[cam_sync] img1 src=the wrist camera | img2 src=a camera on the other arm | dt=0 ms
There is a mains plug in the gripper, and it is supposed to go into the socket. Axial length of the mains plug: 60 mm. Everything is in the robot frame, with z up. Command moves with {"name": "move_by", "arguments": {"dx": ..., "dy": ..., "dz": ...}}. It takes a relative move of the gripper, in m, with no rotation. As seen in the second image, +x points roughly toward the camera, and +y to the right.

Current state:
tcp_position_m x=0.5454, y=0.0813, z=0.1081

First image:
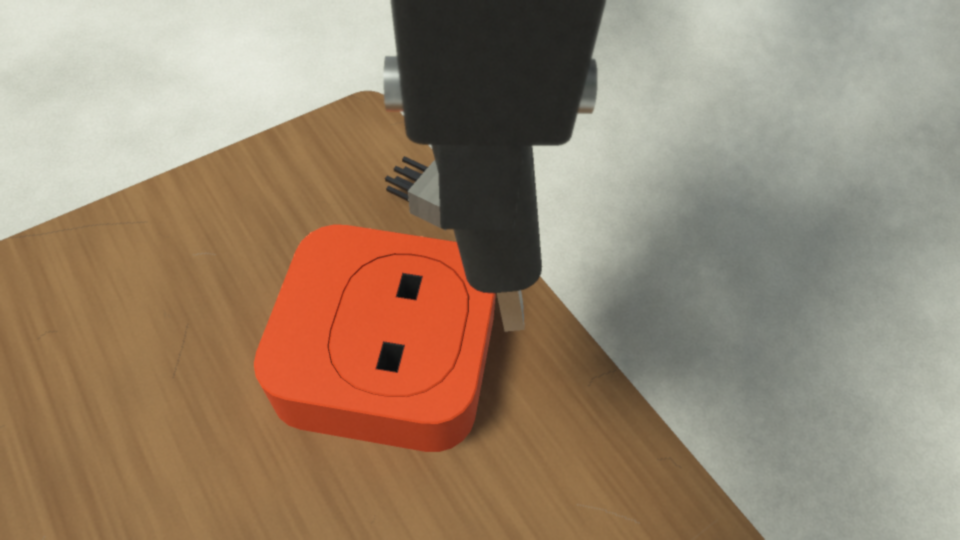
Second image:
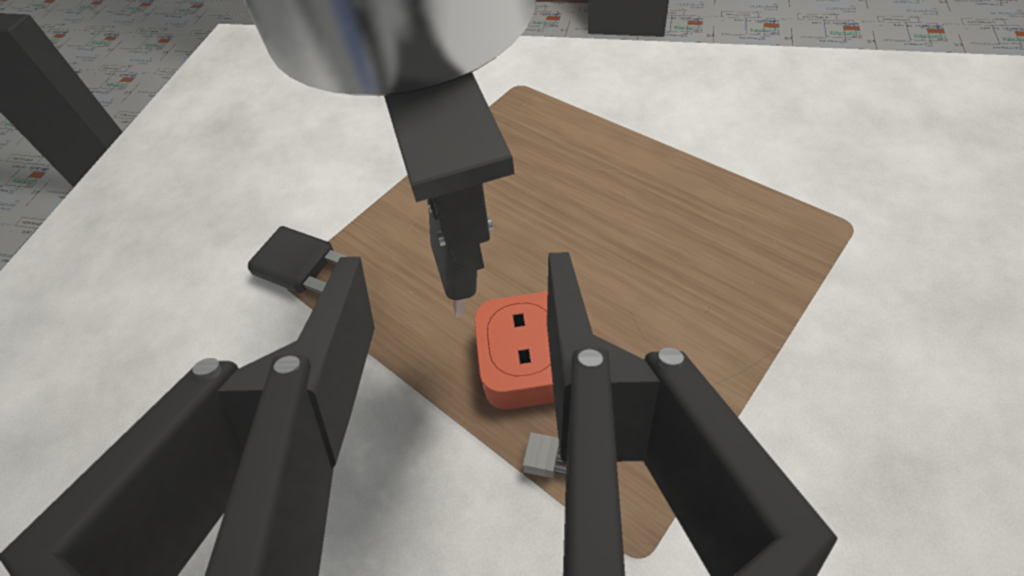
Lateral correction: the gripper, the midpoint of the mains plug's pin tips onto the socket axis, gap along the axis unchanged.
{"name": "move_by", "arguments": {"dx": 0.0064, "dy": 0.0287, "dz": 0.0000}}
